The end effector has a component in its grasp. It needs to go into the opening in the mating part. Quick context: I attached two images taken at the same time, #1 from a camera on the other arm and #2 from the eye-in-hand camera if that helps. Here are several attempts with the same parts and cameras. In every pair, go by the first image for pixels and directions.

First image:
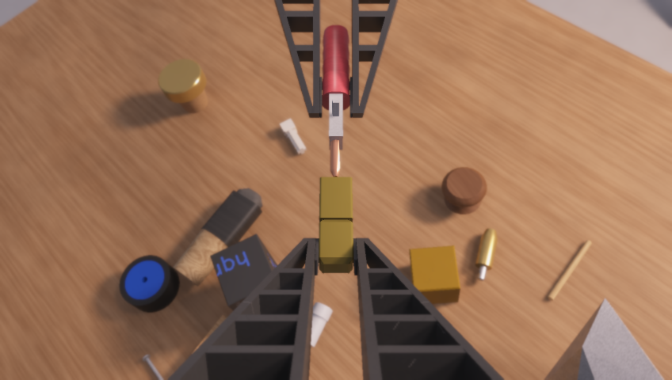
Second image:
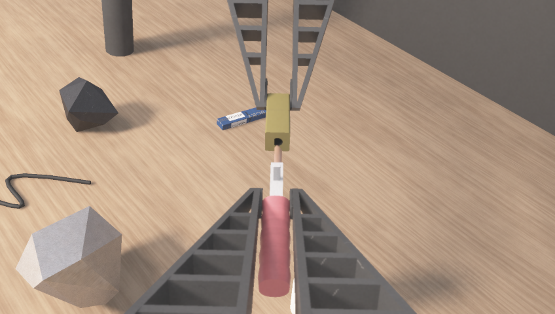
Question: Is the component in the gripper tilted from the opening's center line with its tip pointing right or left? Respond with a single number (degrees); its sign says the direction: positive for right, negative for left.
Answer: 0.0
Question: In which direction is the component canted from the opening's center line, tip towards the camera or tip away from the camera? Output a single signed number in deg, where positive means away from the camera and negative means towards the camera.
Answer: 0.0
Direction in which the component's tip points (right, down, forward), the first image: [0.00, 0.86, -0.50]

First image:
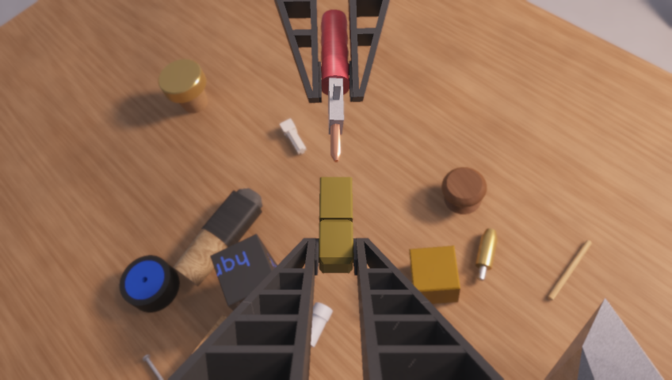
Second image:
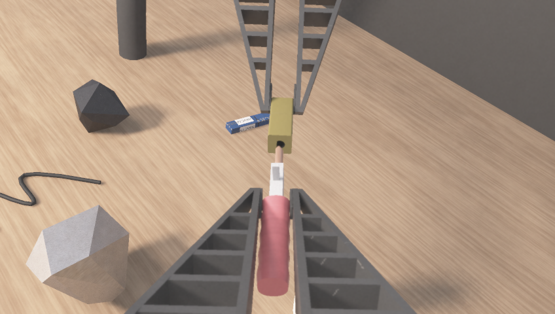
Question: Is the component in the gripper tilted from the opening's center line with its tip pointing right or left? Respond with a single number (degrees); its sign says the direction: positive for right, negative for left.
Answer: 0.9
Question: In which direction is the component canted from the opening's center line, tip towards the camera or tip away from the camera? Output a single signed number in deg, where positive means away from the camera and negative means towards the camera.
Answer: 0.1
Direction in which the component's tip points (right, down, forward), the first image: [0.02, 0.86, -0.50]

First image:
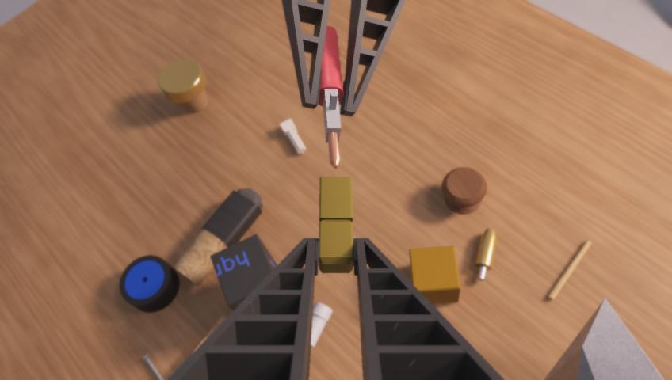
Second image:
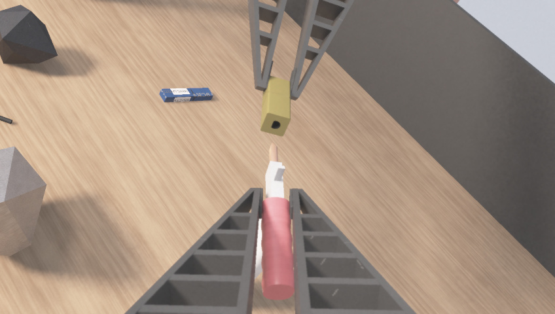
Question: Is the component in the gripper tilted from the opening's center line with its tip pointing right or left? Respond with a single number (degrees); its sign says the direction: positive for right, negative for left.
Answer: 4.0
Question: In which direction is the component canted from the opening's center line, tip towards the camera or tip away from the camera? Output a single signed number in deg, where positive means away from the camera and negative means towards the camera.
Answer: -2.4
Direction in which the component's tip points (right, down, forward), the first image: [0.07, 0.84, -0.54]

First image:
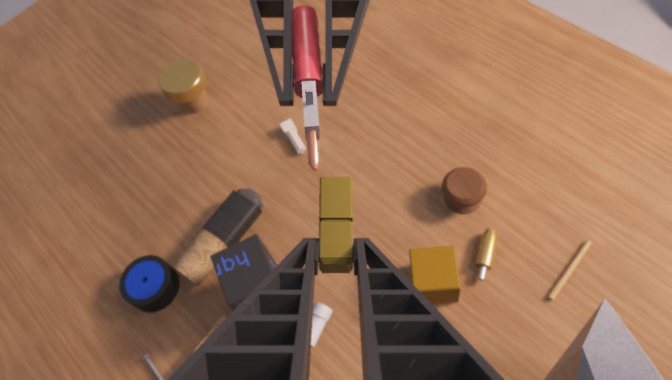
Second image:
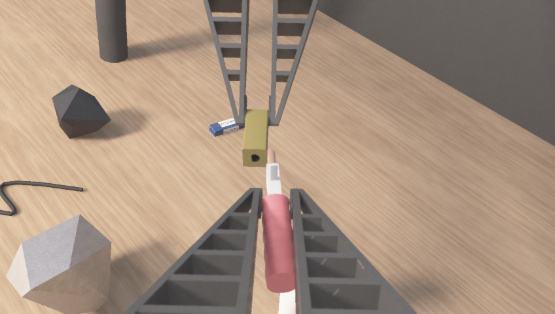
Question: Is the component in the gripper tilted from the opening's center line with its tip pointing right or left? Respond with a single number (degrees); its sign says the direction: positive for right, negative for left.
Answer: 4.8
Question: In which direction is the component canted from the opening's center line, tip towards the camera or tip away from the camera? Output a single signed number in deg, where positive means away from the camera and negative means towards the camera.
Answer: 3.7
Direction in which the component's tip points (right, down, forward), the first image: [0.08, 0.89, -0.44]

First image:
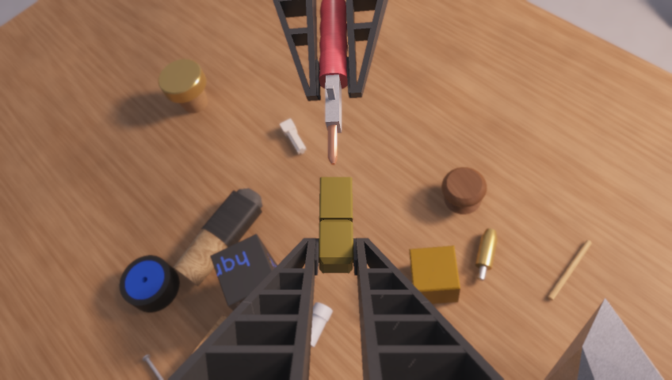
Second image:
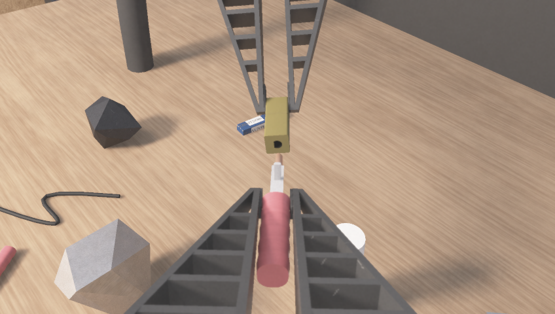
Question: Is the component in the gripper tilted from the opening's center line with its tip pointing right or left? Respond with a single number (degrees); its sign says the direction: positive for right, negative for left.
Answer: 0.0
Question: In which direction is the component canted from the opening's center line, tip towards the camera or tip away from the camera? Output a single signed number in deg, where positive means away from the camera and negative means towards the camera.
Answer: 8.9
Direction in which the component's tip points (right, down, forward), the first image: [0.00, 0.93, -0.36]
